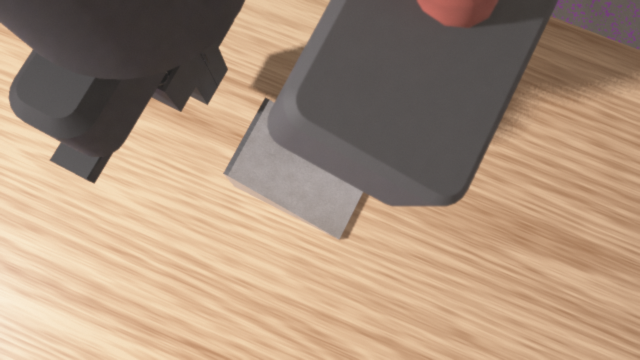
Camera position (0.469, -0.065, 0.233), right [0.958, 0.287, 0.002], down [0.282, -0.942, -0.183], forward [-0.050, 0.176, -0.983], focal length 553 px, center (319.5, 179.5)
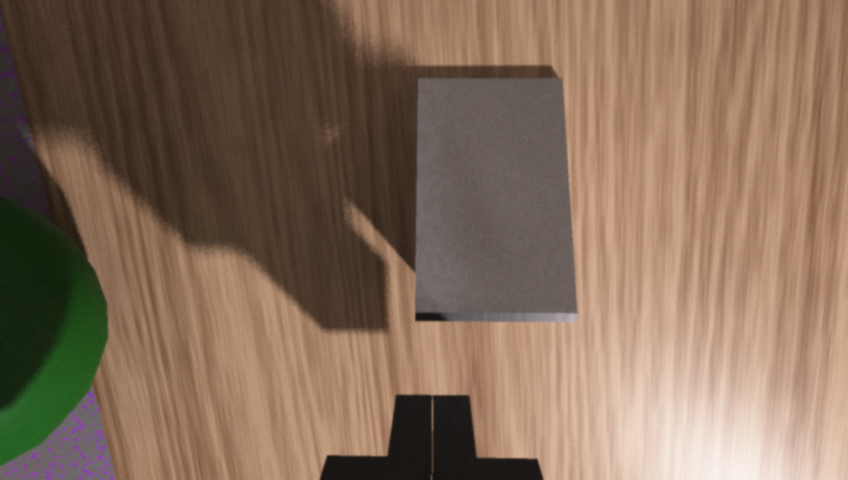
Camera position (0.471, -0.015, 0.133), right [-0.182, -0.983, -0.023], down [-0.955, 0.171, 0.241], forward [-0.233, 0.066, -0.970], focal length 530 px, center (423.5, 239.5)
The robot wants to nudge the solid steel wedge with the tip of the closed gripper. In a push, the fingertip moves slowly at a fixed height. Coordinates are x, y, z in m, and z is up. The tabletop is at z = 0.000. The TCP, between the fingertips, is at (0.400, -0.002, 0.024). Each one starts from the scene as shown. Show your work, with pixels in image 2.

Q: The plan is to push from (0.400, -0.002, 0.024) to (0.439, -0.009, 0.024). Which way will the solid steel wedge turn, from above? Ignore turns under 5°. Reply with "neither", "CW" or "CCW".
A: Center of mass: (489, 218)
Path: (432, 430) to (433, 266)
Looking along the push, its line passes 0.013 m left of the center of mass.
Pushing on the left turns it clockwise.
Answer: CW

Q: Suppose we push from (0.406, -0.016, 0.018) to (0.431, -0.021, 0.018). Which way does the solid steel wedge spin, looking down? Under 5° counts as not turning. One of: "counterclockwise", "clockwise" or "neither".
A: Center of mass: (489, 218)
Path: (487, 383) to (491, 281)
The line of the push goes through the center of mass.
That leaves almost no lever to turn it.
Answer: neither

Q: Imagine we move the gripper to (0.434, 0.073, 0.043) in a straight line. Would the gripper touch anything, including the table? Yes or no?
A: Path of the gripper's tip: (432, 430) to (15, 389)
Height above the table: 0.024 m to 0.043 m
After 0.071 m, a finger hits the ball at (41, 354).
Answer: Yes

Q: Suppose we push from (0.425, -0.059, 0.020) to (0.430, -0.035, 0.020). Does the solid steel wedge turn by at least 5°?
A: Center of mass: (489, 218)
Path: (668, 280) to (554, 279)
Looking along the push, its line passes 0.012 m left of the center of mass.
Pushing on the left turns it clockwise.
Answer: Yes

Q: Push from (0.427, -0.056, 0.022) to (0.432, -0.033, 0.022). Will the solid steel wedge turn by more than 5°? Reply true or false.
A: Center of mass: (489, 218)
Path: (655, 278) to (546, 277)
Looking along the push, its line passes 0.011 m left of the center of mass.
Pushing on the left turns it clockwise.
Answer: true
